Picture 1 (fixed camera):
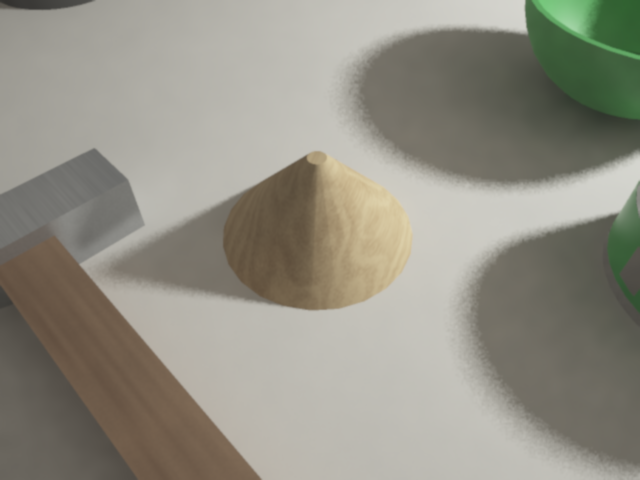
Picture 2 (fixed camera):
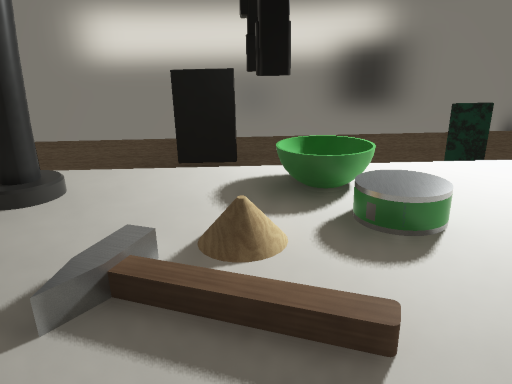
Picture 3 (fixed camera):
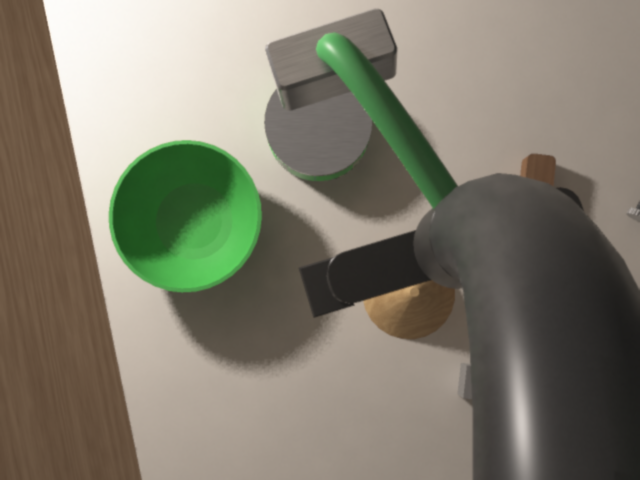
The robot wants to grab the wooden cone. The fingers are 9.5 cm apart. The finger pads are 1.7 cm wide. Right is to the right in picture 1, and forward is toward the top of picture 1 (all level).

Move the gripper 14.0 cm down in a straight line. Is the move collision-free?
No
